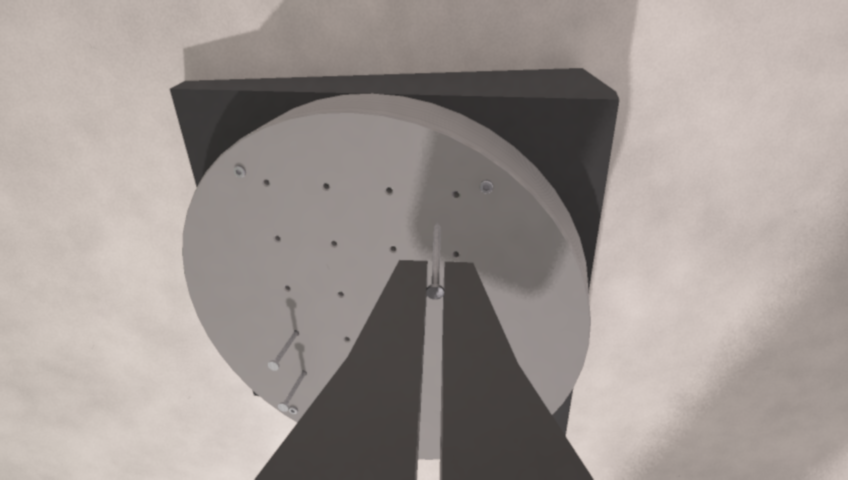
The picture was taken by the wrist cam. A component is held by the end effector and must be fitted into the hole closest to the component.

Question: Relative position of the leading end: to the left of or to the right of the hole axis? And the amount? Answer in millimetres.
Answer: Left, 1.7 mm
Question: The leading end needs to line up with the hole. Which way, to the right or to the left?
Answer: Right
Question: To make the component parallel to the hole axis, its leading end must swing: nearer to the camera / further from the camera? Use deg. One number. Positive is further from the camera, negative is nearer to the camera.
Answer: 4.1
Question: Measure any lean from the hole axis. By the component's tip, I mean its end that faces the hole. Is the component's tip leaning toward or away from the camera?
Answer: It's leaning toward the camera.
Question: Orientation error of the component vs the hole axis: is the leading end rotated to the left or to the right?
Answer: Left
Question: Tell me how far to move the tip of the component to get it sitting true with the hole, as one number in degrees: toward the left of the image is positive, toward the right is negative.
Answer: -12.5°
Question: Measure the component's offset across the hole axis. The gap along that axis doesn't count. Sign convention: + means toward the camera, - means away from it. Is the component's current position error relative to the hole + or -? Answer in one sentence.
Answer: The error is -.
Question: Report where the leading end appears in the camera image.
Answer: (437, 222)
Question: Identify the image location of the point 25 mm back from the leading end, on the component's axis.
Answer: (435, 284)
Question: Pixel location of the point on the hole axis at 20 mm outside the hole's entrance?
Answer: (442, 226)
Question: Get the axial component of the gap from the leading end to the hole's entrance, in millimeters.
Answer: 16.6 mm
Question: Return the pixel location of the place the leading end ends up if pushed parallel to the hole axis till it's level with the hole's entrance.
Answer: (448, 197)
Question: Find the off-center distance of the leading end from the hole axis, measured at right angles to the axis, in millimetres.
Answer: 2.3 mm
